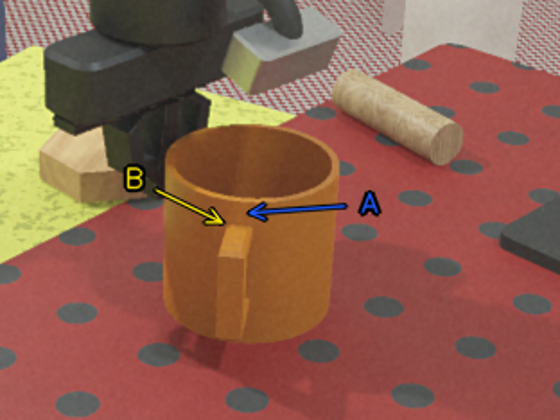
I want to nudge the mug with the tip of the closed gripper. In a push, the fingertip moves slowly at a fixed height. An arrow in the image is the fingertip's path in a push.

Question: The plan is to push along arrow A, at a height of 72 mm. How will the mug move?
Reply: It slides, and turns clockwise by about 30° (seen from above).
